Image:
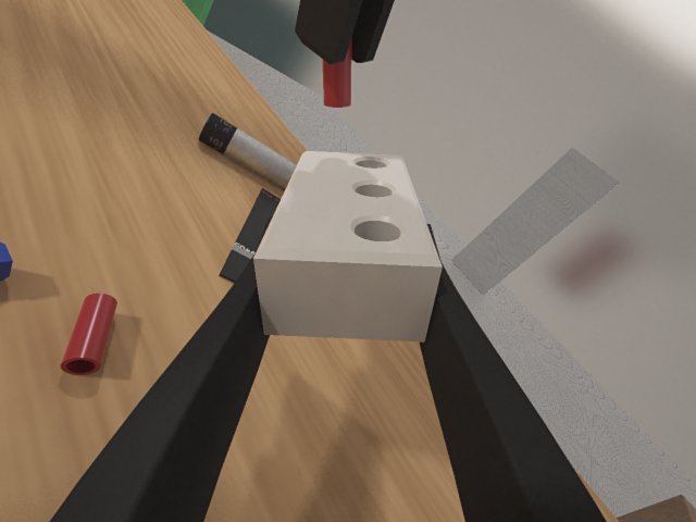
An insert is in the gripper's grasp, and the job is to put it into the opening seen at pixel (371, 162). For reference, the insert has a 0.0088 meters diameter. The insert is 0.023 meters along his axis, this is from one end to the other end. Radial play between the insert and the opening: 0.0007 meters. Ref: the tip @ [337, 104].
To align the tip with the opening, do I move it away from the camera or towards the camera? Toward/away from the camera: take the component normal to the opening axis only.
towards
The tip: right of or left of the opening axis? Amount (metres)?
left, 0.012 m
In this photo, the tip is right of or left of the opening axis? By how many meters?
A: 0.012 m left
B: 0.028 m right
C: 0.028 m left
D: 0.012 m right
A
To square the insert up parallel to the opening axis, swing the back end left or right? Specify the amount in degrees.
right, 2°
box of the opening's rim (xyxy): [355, 157, 386, 167]
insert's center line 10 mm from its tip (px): [337, 69]
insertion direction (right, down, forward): [-0.04, 0.83, 0.56]
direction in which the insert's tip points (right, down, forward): [-0.01, 0.81, 0.59]
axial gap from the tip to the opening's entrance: 0.016 m
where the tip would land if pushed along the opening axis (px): [336, 154]
